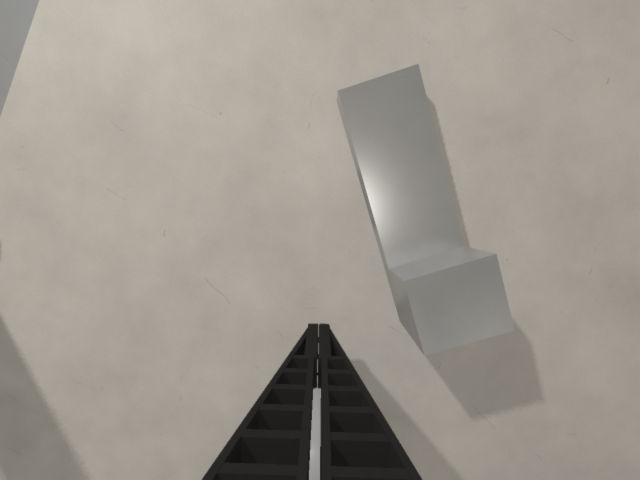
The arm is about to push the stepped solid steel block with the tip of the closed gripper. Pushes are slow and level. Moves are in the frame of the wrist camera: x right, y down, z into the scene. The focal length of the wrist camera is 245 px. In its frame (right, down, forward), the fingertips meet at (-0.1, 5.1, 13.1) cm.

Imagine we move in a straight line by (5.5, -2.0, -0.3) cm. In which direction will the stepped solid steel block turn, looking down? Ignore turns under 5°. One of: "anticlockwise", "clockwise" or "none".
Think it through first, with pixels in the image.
The push goes from (318, 335) to (424, 299).
In the image, it goes mostly right.
The center of mass is at (421, 237). Projected to the push's height, it's at (426, 238).
The push's line passes below the center of mass.
Pushing right, below the center of mass, turns it counterclockwise.
Answer: anticlockwise

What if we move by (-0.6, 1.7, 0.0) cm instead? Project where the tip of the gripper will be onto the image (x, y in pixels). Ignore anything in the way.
(308, 367)

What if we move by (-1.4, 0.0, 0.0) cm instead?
(291, 335)

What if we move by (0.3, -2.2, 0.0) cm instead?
(323, 294)
